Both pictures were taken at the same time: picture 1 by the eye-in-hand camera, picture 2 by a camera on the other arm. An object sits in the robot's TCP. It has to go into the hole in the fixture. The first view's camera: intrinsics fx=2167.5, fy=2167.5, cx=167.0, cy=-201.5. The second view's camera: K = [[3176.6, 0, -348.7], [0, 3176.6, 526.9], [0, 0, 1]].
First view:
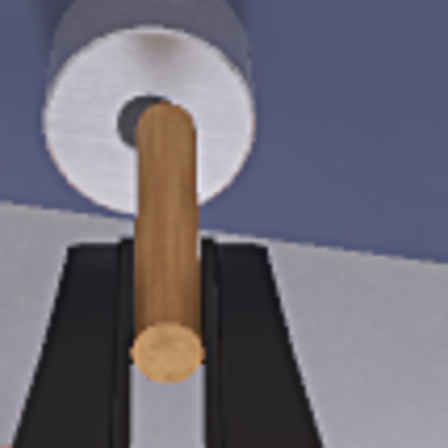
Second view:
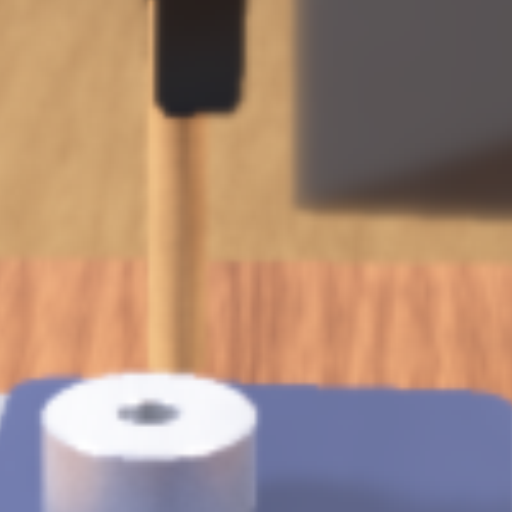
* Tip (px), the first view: (166, 129)
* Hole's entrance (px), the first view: (149, 125)
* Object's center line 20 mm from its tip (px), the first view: (167, 253)
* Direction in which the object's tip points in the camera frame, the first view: [0.00, -0.35, 0.94]
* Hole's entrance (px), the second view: (149, 411)
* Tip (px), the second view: (177, 364)
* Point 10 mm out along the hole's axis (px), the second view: (149, 308)
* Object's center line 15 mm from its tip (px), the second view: (177, 205)
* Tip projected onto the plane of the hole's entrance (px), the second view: (177, 417)
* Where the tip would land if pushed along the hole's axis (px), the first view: (166, 101)
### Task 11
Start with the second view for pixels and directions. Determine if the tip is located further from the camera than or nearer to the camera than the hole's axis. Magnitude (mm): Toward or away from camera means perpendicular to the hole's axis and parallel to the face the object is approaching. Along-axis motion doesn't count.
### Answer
Nearer, 1.4 mm
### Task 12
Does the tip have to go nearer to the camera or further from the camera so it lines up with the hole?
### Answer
Further
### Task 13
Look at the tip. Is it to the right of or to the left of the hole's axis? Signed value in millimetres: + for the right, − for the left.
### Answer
+2.5
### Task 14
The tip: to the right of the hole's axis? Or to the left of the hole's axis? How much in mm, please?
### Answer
Right, 2.5 mm
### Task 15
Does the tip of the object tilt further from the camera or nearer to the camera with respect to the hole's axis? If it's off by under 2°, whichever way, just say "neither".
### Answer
neither
